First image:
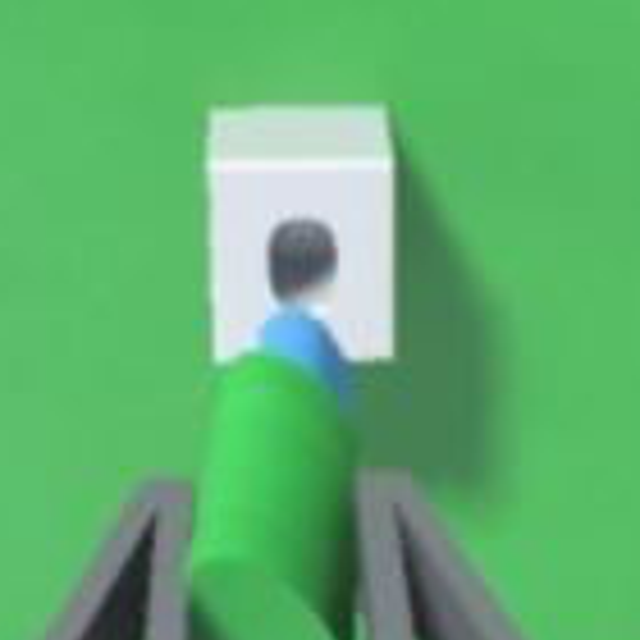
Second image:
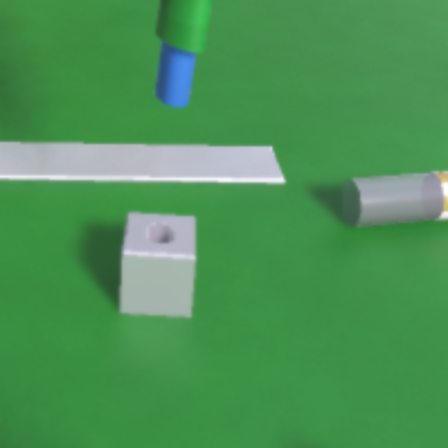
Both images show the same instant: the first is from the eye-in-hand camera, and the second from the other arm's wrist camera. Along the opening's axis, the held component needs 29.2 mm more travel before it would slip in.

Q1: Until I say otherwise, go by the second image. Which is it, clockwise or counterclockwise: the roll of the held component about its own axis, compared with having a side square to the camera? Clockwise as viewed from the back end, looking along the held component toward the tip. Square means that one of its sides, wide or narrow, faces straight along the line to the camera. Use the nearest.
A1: Counterclockwise
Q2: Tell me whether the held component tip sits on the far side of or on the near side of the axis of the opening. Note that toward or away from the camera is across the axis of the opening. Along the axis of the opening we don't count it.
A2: Near side
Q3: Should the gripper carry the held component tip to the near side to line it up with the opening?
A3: No
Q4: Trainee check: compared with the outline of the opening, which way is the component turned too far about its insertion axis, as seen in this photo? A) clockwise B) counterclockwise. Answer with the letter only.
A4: B
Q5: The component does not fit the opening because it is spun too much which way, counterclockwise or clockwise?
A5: counterclockwise
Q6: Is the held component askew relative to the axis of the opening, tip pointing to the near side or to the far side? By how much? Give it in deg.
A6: Near side, 4°
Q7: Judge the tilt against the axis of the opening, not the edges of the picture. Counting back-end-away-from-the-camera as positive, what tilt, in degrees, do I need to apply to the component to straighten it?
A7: -4 degrees
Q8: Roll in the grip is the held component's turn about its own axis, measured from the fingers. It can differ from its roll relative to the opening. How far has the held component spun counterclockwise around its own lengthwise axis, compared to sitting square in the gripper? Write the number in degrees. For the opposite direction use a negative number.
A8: 28
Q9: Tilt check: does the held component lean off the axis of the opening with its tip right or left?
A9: Left
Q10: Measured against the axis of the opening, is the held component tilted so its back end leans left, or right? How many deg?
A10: Right, 5°
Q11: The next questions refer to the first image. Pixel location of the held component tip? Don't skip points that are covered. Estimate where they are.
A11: (304, 355)
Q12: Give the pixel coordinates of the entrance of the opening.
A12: (302, 265)
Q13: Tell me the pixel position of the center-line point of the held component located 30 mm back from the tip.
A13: (271, 618)
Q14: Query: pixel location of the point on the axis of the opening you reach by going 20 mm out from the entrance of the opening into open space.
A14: (309, 373)
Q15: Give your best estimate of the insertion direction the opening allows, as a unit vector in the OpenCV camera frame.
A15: [-0.07, -0.46, 0.88]
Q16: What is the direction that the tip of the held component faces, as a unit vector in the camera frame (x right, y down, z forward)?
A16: [0.01, -0.52, 0.85]
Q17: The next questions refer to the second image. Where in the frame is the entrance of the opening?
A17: (160, 233)
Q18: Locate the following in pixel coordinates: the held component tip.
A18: (171, 99)
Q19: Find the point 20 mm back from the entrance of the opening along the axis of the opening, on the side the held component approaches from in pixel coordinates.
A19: (166, 136)
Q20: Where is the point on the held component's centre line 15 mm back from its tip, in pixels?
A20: (183, 13)
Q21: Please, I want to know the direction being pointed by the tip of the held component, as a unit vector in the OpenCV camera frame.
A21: [-0.16, 0.87, 0.47]
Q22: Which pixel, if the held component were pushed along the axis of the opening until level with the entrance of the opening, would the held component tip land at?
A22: (162, 247)
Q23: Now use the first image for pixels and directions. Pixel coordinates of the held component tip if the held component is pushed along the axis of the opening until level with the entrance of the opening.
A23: (295, 199)
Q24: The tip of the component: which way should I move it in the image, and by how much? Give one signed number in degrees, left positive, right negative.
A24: 5°
